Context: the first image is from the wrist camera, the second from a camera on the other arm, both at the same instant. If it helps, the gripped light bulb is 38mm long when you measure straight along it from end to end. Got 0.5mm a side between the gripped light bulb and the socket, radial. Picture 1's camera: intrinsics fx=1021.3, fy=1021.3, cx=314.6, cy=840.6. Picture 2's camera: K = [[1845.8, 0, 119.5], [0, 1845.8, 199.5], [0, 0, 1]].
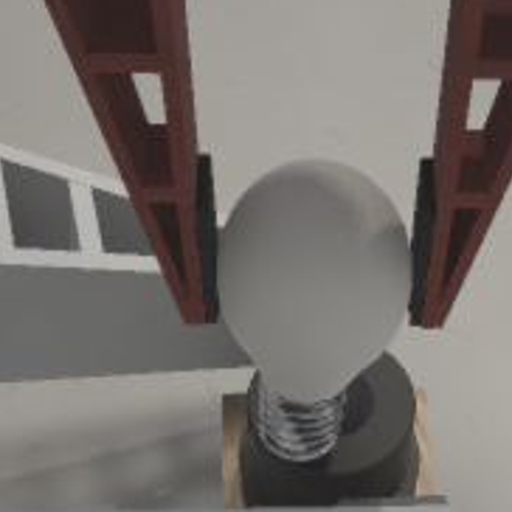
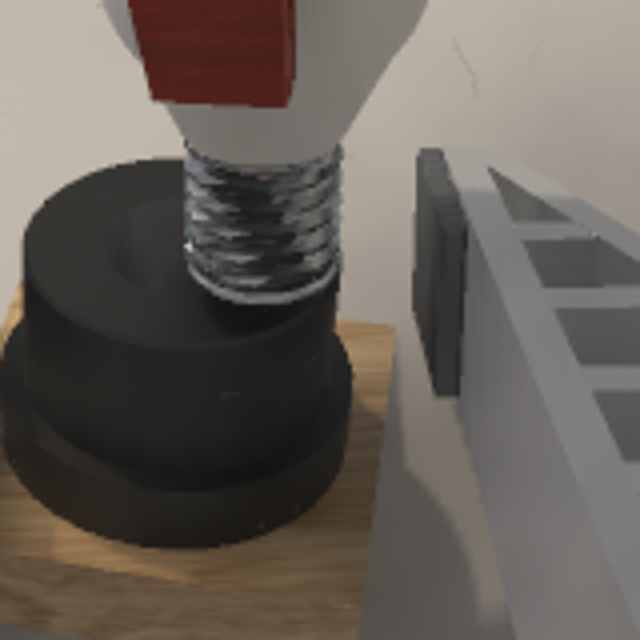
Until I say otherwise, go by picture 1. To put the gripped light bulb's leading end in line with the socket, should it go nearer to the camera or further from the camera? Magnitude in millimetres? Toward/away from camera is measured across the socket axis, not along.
further, 7 mm
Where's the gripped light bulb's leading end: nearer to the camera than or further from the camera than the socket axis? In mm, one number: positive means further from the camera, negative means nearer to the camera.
-7
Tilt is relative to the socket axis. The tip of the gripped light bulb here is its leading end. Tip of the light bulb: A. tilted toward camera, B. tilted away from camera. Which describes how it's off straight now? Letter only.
A
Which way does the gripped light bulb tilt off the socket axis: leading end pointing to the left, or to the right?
left
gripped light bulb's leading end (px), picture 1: (298, 430)
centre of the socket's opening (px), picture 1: (331, 401)
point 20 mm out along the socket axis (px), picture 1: (335, 297)
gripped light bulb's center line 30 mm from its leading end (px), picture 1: (317, 251)
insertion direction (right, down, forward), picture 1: [-0.01, 0.27, 0.96]
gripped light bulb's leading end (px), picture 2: (262, 266)
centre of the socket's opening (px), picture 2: (181, 244)
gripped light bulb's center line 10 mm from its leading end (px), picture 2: (263, 151)
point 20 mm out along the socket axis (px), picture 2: (190, 26)
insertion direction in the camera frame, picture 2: [-0.02, 0.82, 0.57]
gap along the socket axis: 3 mm
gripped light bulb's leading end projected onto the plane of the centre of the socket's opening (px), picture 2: (260, 294)
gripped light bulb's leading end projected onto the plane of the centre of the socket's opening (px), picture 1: (298, 442)
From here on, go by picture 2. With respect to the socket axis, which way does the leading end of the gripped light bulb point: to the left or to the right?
right
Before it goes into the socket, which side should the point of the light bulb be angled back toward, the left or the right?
It should be angled back toward the left.
